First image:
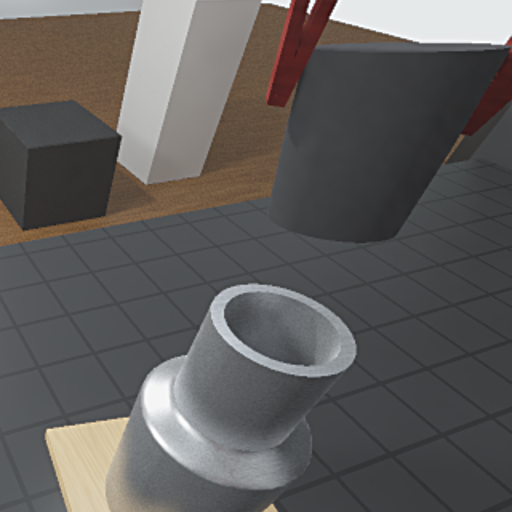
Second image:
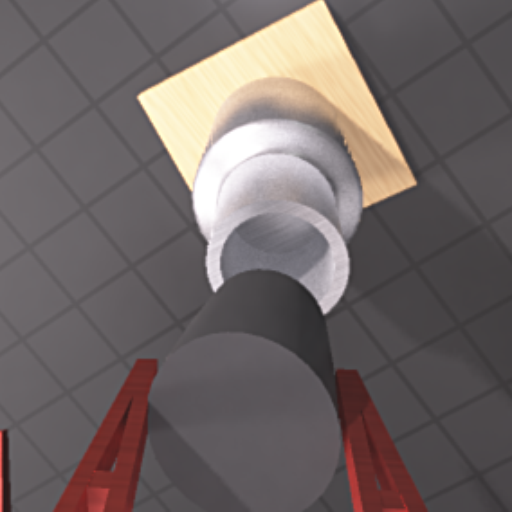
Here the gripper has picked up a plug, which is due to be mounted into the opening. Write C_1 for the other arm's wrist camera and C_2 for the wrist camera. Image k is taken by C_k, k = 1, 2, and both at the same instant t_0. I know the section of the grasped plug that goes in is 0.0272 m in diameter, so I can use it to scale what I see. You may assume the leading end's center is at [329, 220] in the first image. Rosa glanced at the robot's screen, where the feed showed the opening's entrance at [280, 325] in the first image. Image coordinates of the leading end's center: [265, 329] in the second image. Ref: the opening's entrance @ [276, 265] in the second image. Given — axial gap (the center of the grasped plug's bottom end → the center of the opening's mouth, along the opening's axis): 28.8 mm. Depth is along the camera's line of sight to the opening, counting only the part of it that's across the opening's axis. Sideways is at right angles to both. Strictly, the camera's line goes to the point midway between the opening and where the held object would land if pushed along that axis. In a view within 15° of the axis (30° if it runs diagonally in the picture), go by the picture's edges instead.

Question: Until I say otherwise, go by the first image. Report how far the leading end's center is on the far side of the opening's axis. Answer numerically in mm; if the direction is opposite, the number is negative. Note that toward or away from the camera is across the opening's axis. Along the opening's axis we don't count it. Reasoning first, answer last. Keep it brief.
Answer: The first image: leading end at [329, 220], opening at [280, 325]
The second image: leading end at [265, 329], opening at [276, 265]
Let g be the gap along the axis, d the offset away from the first image's camera, and s the offset to the right in the first image
s ≈ -3.2 mm
In the first image it looks 24.3 mm out along the axis: 0.82 g + 0.57 d + 0.01 s = 24.3
In the second image it looks 12.1 mm out along the axis: 0.49 g - 0.8 d + 0.36 s = 12.1
Solving: g = 28.9 mm, d = 1.1 mm
So: 1.1
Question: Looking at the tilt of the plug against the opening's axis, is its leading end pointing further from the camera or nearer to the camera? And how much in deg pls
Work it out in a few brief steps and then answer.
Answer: If it were straight, the plug would be seen about 66° from end-on
It's seen about 73° from end-on
Its tail end leans 73 - 66 = 7° further from the camera, so its leading end points nearer to the camera
So: Nearer, 7 degrees
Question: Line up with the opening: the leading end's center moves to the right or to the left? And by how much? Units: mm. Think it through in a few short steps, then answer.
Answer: Leading end at [329, 220], opening at [280, 325]
Gap along the axis ≈ 28.8 mm
Pushed straight in, it lands at [269, 318]
Its miss has a component of 13.6 px to the left
Scale that way ≈ 4.3 px/mm
Offset = 13.6 / 4.3 = 3.2 mm
So: Right, 3.2 mm
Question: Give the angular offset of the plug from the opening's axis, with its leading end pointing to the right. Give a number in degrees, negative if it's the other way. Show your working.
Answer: Leading end at [329, 220]
30 mm back along its center line: [395, 59]
If it were straight, that would be at [425, 65]
The difference has a component of 31.2 px to the left
At about 6.71 px/mm, that's 31.2 / 6.71 = 4.6 mm
Its tail end leans asin(4.6 / 30) = 9° that way, so its leading end points to the right
So: 9
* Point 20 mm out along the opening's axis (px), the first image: [321, 262]
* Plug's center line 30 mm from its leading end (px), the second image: [242, 420]
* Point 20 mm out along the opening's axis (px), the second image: [277, 313]
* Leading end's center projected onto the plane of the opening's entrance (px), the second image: [266, 256]
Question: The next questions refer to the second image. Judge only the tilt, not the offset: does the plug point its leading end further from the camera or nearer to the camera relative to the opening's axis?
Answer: Further
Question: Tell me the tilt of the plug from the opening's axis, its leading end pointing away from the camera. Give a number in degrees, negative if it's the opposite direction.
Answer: 9
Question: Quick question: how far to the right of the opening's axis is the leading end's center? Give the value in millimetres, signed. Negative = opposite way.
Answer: -2.4
